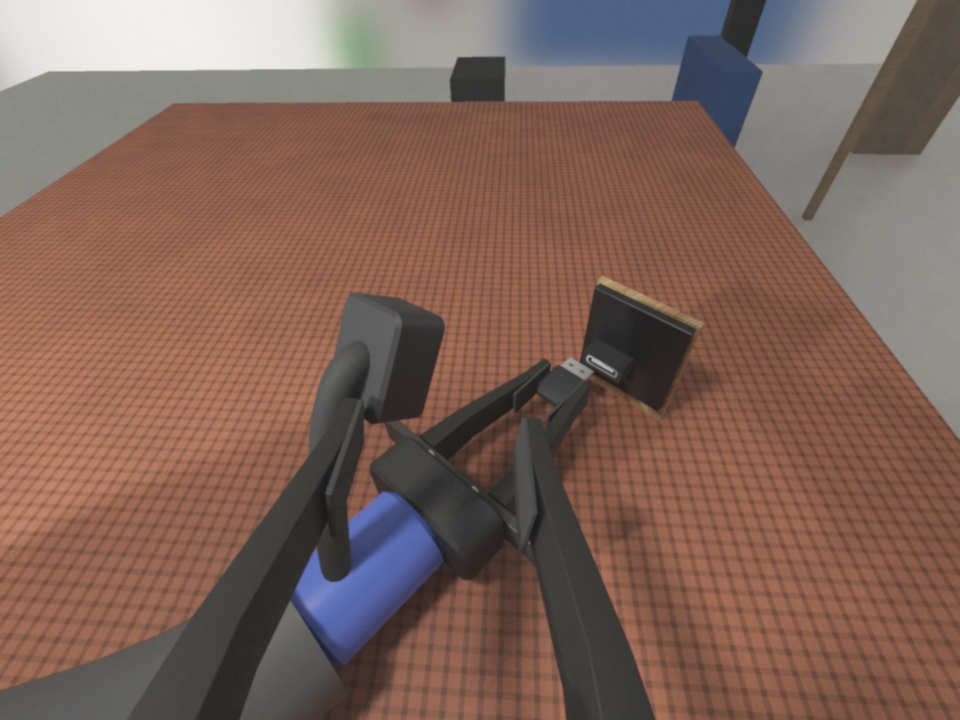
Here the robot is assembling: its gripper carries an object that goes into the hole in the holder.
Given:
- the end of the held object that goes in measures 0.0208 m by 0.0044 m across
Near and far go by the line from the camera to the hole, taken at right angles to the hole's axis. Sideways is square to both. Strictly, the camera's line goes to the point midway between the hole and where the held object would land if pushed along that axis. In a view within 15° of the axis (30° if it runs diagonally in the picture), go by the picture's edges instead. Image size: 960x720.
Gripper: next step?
Tilt the object's tail end 5° toward the camera, pivoting on its tip. Turn it 2° clockwise, as seen from its tail end. Shift the object 9.8 mm down in the image and 11.9 mm toward the camera. Then guide it straight in.
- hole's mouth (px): (601, 366)
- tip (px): (581, 365)
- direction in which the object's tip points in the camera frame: [0.70, -0.58, 0.41]
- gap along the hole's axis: 2.3 mm
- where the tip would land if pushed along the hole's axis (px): (583, 363)
